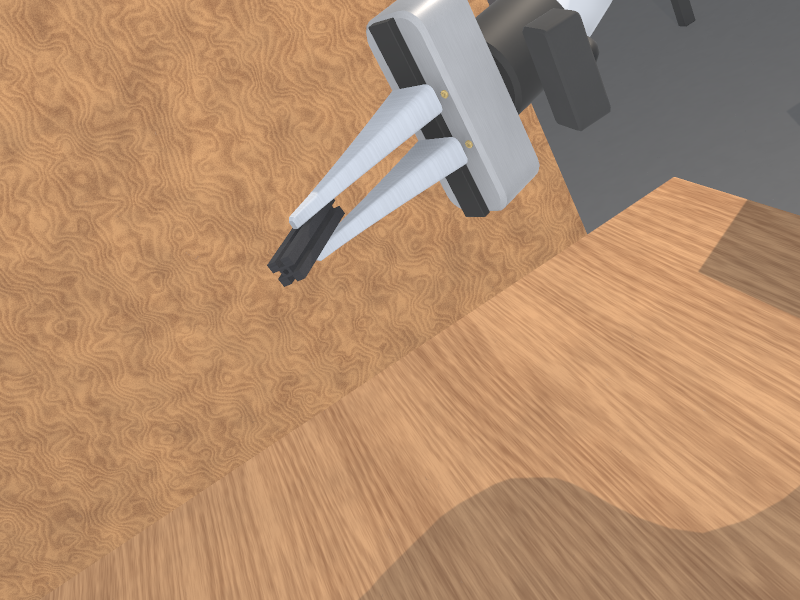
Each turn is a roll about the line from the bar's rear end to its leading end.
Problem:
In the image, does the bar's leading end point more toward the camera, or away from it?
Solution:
toward
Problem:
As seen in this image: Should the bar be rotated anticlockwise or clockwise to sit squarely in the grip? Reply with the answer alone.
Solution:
clockwise
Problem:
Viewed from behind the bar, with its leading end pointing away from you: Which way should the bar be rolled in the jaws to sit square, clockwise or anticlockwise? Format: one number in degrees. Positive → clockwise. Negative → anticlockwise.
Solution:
-6
